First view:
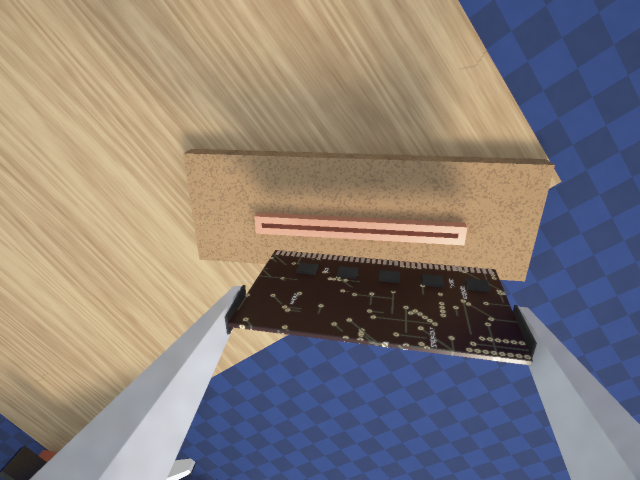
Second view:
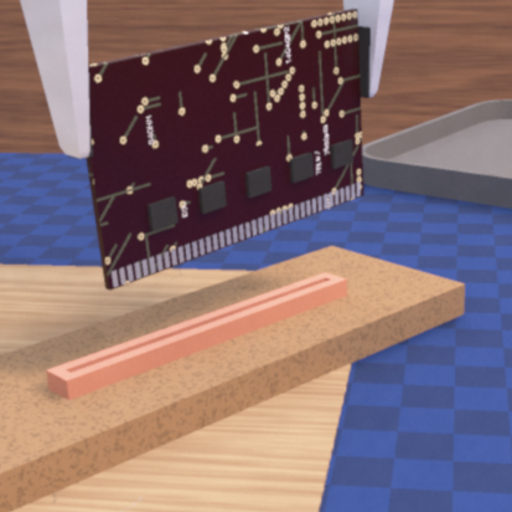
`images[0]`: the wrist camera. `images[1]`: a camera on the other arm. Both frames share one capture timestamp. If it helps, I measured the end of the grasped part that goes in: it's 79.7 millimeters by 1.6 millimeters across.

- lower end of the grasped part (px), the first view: (380, 260)
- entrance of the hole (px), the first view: (356, 230)
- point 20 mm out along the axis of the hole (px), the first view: (353, 253)
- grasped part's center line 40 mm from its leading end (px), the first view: (371, 328)
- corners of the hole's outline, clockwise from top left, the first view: (264, 223), (455, 233), (454, 238), (264, 227)
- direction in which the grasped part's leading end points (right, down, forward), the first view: [0.19, -0.43, 0.88]
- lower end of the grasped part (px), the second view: (246, 238)
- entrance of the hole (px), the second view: (211, 320)
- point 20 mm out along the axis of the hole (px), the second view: (206, 239)
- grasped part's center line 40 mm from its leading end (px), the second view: (232, 63)
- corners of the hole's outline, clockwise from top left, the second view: (70, 368), (322, 278), (327, 280), (75, 370)
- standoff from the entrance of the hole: 18.7 mm
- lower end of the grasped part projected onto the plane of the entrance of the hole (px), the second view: (250, 312)
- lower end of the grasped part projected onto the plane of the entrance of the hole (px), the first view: (380, 239)
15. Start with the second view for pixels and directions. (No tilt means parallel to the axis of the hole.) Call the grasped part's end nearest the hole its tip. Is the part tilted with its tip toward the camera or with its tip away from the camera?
It's tilted 2.0° with its tip away from the camera.
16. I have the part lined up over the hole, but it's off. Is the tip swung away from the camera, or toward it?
Away from the camera.
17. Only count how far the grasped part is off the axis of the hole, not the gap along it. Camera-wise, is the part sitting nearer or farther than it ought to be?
farther
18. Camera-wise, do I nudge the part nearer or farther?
nearer
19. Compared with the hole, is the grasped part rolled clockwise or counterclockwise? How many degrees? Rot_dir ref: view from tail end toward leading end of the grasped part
0.0°
